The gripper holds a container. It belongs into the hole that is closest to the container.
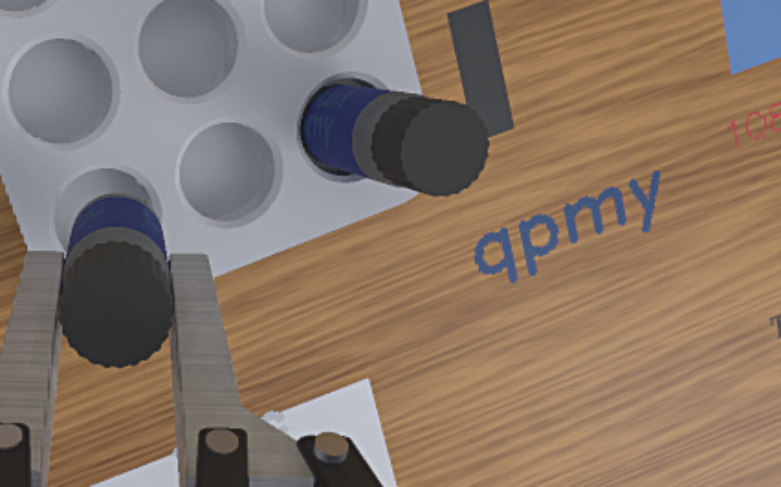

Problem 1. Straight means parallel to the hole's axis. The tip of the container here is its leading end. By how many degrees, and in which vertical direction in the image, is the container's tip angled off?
3° up
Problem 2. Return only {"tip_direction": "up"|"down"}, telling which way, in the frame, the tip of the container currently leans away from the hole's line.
{"tip_direction": "up"}
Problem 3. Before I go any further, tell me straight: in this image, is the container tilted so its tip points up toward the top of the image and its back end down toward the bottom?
Yes
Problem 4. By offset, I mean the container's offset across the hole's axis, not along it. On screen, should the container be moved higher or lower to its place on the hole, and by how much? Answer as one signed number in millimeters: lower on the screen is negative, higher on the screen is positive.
+1.2 mm
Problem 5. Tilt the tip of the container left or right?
Left
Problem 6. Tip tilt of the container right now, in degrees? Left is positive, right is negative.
-12°
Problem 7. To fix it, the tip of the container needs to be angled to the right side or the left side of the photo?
It needs to be angled to the left side.
